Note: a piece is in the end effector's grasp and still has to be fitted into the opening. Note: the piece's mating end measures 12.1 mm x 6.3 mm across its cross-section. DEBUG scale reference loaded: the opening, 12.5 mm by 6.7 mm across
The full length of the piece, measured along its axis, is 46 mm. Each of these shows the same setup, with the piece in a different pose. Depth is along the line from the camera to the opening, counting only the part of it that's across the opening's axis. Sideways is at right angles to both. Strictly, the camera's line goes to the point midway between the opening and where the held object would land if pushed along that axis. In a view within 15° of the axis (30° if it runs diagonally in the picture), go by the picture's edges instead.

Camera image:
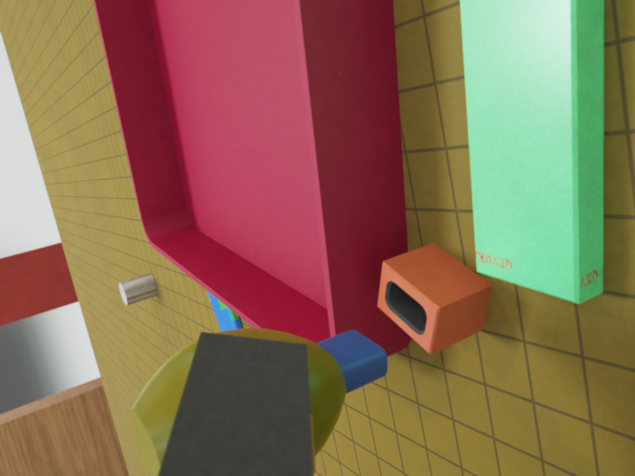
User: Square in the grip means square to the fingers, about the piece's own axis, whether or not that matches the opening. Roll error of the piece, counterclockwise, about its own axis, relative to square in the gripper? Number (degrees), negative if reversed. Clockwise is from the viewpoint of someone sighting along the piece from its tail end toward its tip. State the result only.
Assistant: 21
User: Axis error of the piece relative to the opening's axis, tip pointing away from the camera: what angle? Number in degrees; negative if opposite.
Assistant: 3
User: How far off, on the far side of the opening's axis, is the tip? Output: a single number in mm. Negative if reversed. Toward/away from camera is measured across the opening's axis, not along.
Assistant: -4.0
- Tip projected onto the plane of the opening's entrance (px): (425, 326)
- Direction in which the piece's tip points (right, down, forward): [0.83, -0.24, 0.50]

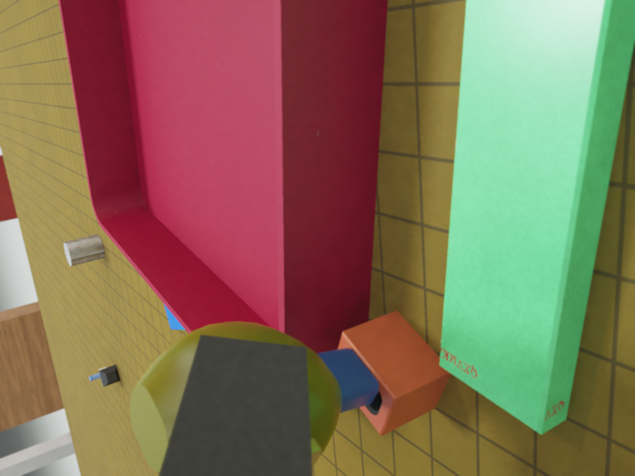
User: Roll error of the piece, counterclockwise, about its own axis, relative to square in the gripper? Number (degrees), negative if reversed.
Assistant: 0
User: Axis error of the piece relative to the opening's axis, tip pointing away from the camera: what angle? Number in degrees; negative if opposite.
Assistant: 13
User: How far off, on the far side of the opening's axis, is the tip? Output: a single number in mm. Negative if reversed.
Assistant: -2.4
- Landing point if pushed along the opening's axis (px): (362, 373)
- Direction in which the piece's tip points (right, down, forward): [0.77, -0.03, 0.64]

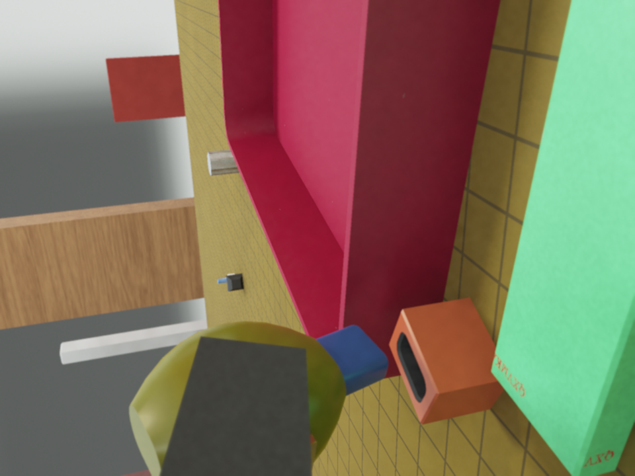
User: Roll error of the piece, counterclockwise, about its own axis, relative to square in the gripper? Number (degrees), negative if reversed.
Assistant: 5
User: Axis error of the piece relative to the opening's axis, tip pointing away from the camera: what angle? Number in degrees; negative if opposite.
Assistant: 14
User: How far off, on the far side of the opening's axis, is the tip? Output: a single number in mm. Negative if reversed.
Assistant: 2.1
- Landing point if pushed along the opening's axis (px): (401, 344)
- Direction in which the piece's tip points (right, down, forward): [0.83, -0.24, 0.50]

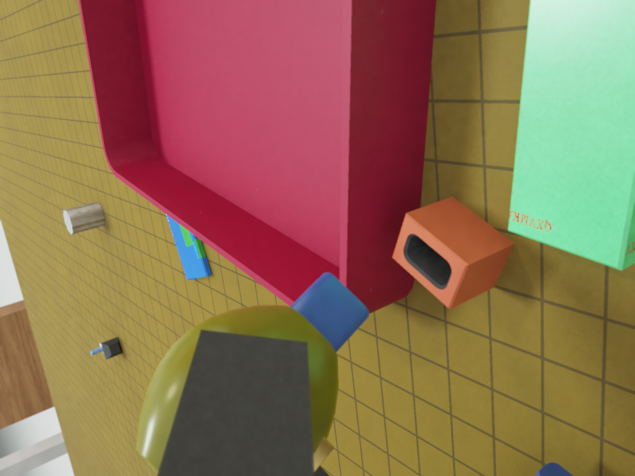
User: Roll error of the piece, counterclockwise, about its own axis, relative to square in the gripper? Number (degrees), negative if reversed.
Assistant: -24
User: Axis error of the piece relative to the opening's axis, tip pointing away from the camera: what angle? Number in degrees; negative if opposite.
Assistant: -7
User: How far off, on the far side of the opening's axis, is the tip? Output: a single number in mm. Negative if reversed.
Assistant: 0.0
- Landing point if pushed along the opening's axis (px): (426, 260)
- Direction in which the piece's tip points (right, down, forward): [0.65, -0.61, 0.44]

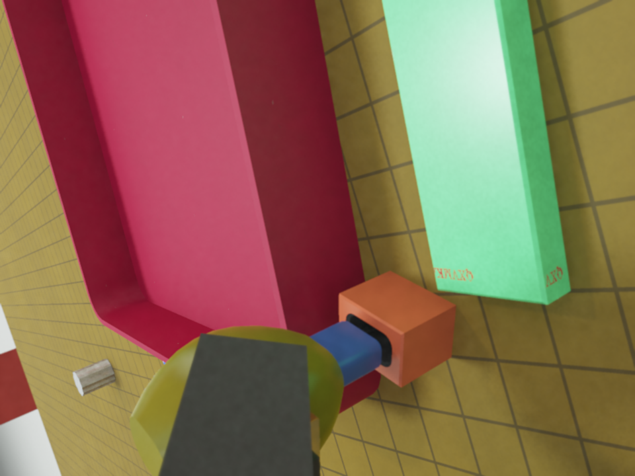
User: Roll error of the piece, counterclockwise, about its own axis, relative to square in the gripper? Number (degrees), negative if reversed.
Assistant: 16
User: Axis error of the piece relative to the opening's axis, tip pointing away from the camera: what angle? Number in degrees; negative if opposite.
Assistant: 0
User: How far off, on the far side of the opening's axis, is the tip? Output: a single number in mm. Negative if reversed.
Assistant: 0.1
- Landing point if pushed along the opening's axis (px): (367, 339)
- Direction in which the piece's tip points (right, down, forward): [0.78, -0.29, 0.55]

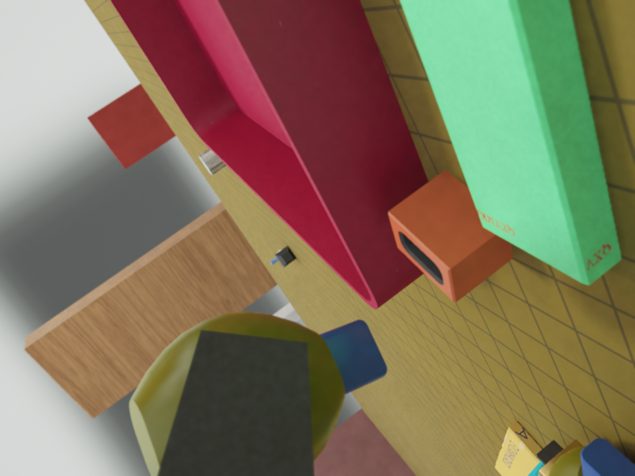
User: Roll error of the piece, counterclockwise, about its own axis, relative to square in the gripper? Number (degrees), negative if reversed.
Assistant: -27
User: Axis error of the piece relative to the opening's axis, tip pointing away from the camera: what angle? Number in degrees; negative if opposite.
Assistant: 26
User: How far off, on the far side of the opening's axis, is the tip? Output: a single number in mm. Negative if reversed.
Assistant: 2.4
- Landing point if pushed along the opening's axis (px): (443, 292)
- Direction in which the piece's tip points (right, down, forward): [0.83, -0.24, 0.50]

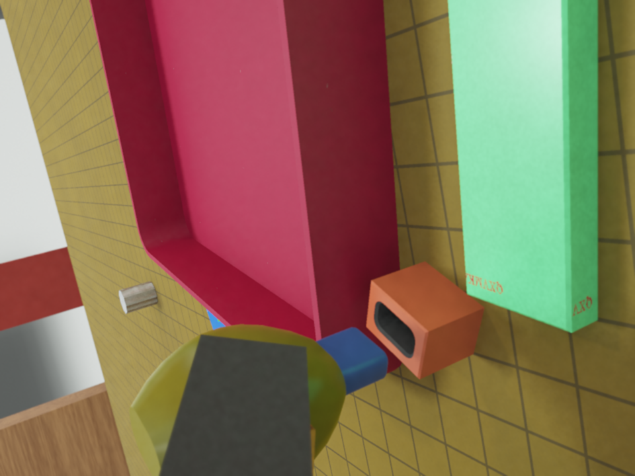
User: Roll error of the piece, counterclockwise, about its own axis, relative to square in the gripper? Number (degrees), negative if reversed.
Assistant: 13
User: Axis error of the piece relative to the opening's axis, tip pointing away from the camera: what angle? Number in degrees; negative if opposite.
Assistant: 3
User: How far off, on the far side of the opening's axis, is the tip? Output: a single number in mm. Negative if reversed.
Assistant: -2.1
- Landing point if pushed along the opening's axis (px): (402, 337)
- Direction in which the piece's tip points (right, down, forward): [0.83, -0.24, 0.50]

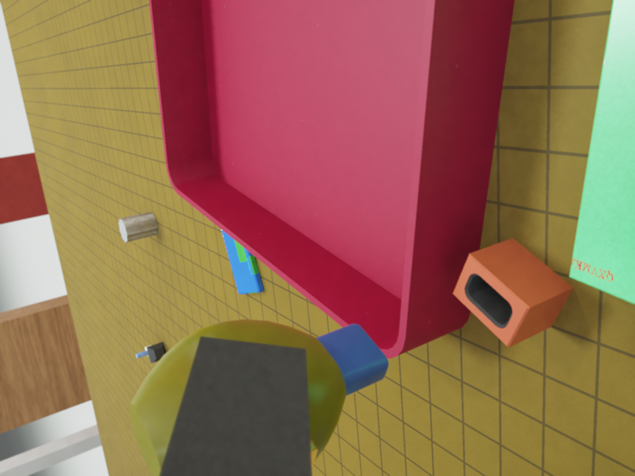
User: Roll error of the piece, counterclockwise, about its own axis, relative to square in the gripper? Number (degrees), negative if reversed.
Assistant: 0
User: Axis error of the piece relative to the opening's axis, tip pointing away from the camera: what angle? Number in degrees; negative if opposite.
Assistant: 0
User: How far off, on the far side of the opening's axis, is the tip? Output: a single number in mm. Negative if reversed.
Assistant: 0.0
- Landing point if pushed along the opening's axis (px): (487, 300)
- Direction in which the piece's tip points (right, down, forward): [0.83, -0.24, 0.50]
